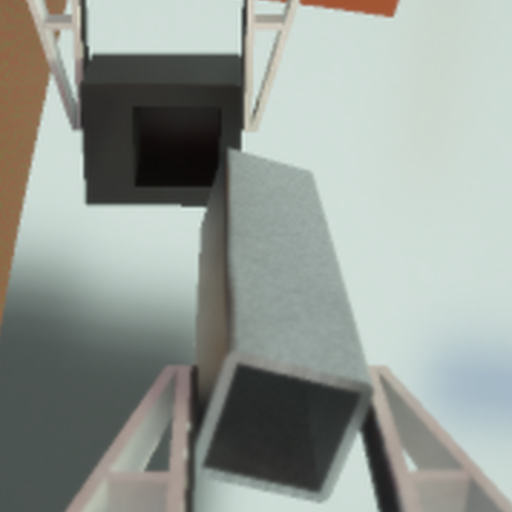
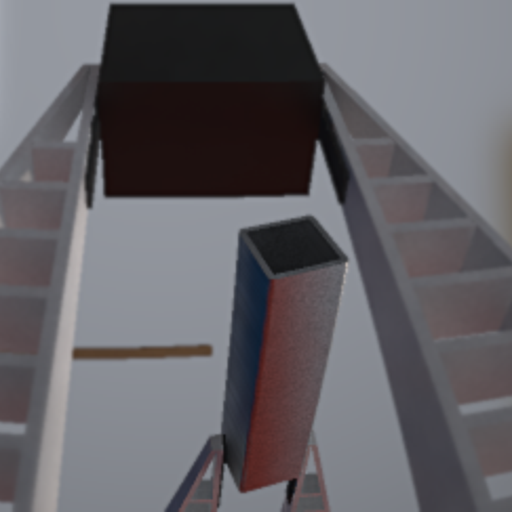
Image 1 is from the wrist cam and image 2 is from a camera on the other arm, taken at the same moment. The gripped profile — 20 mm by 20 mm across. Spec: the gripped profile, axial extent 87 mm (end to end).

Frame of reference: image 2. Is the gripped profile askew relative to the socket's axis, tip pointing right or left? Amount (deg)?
1° left
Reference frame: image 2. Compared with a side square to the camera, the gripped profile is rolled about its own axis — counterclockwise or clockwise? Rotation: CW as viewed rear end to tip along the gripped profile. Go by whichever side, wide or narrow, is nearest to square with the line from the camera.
clockwise
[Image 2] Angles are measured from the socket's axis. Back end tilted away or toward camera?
toward
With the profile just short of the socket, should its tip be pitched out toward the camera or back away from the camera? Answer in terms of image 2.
Out toward the camera
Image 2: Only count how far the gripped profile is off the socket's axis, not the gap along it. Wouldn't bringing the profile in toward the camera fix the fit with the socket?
Yes
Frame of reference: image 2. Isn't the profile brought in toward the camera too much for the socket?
No
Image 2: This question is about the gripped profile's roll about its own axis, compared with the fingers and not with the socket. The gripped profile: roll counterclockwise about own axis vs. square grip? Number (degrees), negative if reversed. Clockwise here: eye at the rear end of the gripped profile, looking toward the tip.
-16
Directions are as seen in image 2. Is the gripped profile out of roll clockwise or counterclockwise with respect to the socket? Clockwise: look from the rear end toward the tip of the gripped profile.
clockwise
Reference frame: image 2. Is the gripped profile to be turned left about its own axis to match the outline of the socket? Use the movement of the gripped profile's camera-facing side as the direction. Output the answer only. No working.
yes
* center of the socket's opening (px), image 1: [176, 147]
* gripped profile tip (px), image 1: [256, 202]
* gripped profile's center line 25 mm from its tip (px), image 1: [261, 248]
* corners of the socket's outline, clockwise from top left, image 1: [131, 106], [221, 107], [220, 187], [134, 187]
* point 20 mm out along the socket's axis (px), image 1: [173, 183]
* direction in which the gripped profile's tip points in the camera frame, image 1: [-0.01, -0.39, 0.92]
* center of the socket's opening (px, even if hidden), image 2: [220, 148]
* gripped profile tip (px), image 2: [292, 245]
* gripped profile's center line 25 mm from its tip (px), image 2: [282, 322]
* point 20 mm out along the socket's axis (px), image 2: [216, 221]
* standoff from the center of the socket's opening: 29 mm
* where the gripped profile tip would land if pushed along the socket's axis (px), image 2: [307, 146]
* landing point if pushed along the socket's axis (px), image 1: [252, 149]
